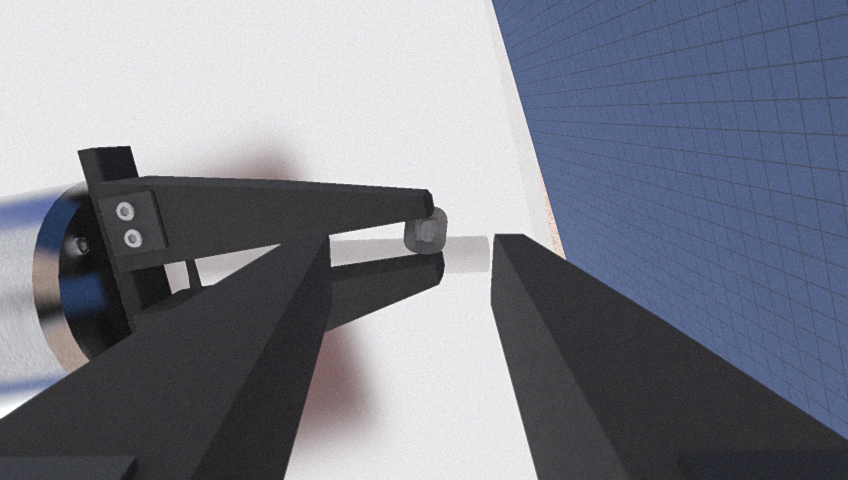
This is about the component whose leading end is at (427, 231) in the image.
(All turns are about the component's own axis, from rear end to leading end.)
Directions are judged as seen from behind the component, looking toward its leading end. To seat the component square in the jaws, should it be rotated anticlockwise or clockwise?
clockwise

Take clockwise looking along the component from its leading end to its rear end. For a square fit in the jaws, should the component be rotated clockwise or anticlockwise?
anticlockwise

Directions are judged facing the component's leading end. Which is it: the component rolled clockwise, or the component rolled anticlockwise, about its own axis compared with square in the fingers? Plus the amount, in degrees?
clockwise, 17°
